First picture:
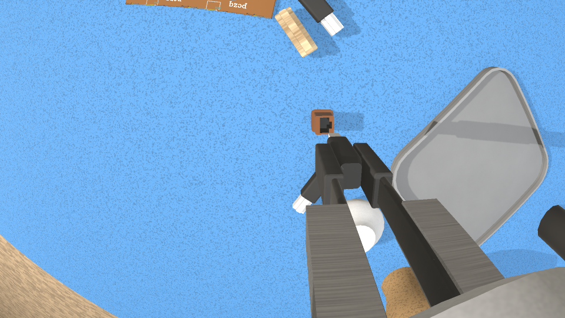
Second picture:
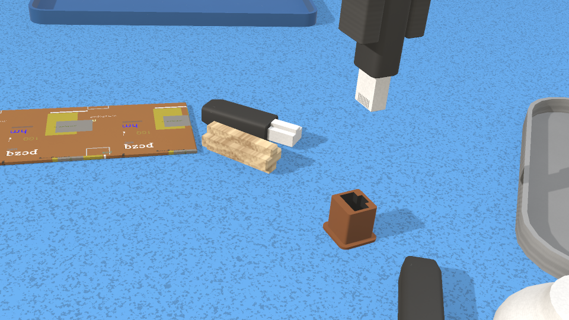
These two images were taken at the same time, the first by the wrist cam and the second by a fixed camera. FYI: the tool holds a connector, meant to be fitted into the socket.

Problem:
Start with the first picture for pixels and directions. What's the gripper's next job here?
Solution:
It's lined up and straight, so slide it straight in.

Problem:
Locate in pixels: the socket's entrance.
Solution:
(324, 125)

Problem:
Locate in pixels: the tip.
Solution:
(333, 141)

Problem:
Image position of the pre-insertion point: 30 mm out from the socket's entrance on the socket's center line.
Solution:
(329, 135)

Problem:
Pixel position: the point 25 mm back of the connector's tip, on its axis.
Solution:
(339, 154)

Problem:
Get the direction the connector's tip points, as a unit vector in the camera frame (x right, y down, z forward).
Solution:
[0.01, -0.35, 0.94]

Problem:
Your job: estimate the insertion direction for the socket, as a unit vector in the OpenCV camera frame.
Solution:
[0.01, -0.35, 0.94]

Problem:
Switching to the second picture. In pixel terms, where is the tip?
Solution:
(369, 104)

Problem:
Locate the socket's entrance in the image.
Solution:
(354, 201)

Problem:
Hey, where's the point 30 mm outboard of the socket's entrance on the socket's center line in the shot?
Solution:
(363, 141)

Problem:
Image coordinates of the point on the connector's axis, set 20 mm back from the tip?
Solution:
(377, 56)

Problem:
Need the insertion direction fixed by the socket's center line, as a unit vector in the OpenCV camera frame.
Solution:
[-0.07, 0.84, 0.53]

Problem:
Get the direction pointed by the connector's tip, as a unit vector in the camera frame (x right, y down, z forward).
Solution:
[-0.07, 0.84, 0.53]

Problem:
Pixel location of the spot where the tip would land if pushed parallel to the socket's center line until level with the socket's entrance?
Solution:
(354, 201)

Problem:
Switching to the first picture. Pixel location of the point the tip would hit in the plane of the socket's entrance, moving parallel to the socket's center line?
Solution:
(324, 125)
